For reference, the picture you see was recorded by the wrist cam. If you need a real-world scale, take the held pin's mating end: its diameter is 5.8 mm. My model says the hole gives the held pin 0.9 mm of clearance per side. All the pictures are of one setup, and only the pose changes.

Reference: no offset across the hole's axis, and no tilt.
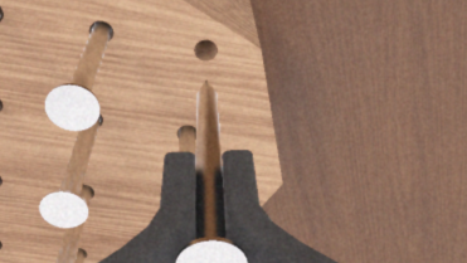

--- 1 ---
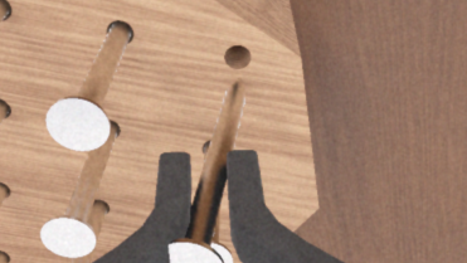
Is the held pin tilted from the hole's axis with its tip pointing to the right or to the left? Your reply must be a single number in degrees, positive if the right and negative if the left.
+7.6
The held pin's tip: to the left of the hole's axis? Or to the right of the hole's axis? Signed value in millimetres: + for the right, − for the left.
+0.7
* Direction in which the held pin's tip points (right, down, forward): [0.15, -0.54, 0.83]
